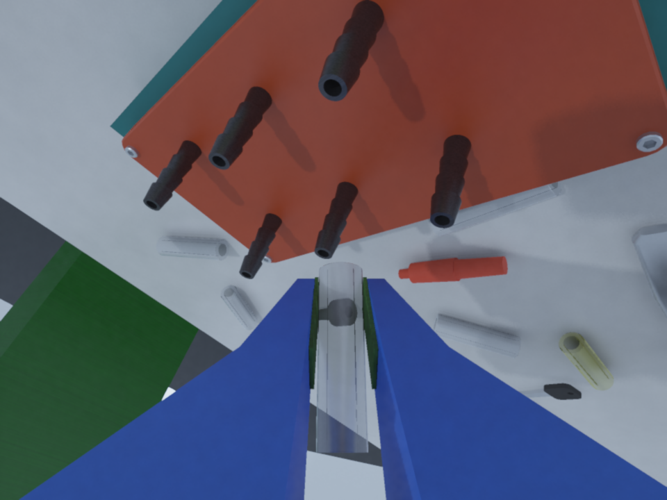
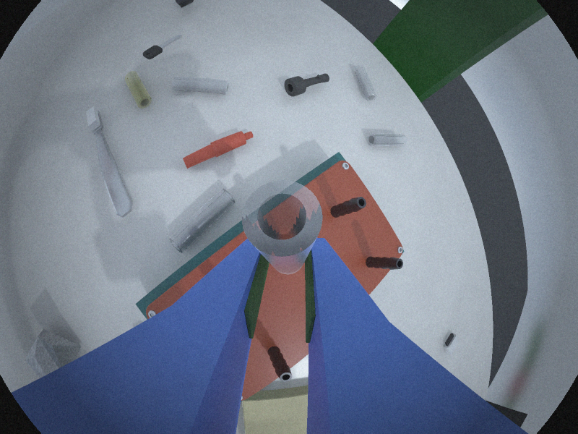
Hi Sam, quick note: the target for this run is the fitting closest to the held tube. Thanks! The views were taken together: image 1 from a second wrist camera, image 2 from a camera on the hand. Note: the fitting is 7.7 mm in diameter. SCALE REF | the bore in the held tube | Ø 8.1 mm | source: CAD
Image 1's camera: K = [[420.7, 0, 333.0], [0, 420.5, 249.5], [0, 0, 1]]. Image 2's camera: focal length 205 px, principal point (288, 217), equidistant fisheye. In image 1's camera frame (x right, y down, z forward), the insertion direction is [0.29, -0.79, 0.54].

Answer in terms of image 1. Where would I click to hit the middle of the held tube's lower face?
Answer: (340, 270)
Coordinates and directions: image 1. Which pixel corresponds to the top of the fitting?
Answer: (323, 253)
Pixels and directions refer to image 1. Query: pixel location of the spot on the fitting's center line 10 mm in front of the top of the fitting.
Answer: (313, 279)
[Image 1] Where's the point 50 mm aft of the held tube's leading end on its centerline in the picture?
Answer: (342, 449)
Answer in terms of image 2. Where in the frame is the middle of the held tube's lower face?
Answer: (287, 257)
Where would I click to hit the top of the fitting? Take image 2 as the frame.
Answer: (300, 257)
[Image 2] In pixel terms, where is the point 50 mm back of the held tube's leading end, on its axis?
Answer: (282, 217)
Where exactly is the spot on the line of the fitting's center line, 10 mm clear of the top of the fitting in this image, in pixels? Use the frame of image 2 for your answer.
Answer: (309, 258)
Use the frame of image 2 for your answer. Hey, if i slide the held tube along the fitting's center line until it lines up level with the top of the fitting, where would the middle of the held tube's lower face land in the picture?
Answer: (284, 257)
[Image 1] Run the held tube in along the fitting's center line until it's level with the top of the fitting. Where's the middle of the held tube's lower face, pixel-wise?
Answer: (344, 258)
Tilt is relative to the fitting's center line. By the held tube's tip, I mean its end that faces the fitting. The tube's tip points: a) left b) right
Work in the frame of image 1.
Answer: a
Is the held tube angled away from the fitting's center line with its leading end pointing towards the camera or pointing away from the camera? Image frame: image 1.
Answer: towards
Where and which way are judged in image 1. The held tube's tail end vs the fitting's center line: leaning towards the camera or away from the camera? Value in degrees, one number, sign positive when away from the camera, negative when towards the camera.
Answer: +7
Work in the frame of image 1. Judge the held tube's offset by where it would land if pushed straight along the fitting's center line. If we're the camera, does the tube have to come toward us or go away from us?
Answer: away from us
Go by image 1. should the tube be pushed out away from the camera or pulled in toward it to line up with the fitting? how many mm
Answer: pushed out away from the camera, 2 mm
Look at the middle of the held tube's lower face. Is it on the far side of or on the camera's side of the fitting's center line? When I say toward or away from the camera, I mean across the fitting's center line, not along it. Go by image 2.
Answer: camera's side
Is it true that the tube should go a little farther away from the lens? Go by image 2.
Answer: Yes
